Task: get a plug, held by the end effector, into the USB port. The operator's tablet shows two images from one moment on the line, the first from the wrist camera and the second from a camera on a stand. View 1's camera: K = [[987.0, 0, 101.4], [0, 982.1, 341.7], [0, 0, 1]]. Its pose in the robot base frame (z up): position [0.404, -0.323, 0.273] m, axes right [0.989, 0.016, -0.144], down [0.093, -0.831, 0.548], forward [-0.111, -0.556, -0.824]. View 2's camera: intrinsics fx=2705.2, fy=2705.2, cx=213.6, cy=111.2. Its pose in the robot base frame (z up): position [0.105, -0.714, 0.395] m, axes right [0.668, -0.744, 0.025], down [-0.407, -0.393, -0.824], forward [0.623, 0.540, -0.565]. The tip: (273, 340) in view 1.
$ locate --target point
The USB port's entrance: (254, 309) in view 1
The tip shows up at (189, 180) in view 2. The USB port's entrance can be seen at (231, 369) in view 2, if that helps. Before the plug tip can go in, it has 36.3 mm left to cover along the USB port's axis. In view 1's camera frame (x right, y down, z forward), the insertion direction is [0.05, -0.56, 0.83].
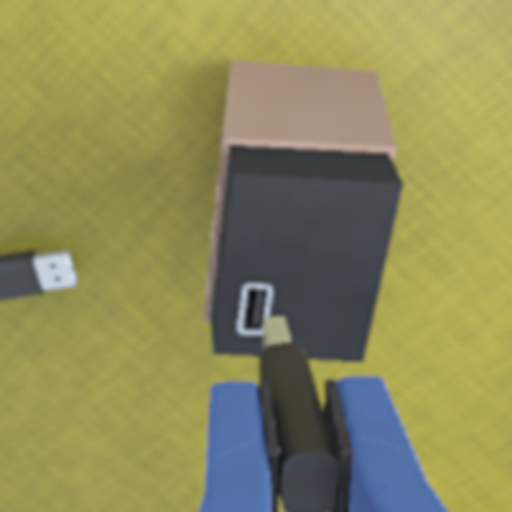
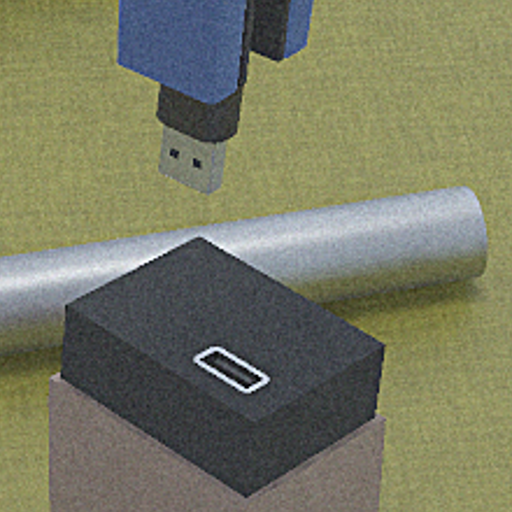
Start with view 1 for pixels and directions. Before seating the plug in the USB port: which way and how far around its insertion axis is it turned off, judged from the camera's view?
counterclockwise 7.2°

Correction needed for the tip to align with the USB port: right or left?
left

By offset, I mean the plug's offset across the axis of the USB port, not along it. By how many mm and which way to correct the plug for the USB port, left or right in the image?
3.2 mm left

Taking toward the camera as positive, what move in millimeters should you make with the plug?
-14.5 mm

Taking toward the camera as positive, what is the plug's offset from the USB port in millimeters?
14.5 mm

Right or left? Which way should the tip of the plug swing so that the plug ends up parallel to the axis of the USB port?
right
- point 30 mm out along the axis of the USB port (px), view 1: (265, 379)
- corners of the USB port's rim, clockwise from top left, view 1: (247, 287), (268, 288), (261, 330), (242, 329)
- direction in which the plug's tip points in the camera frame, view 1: [0.01, -0.56, 0.83]
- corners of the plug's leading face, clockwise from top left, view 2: (157, 172), (170, 164), (221, 187), (208, 196)
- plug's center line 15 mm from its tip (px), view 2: (198, 111)
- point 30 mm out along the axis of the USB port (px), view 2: (245, 240)
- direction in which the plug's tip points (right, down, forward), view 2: [-0.12, 0.87, 0.48]
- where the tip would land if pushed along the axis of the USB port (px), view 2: (173, 336)
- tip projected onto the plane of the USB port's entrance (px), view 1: (260, 257)

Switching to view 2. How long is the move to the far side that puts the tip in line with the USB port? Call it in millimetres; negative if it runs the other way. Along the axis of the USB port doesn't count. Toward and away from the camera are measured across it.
-9.0

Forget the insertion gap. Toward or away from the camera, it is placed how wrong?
Too far away from the camera
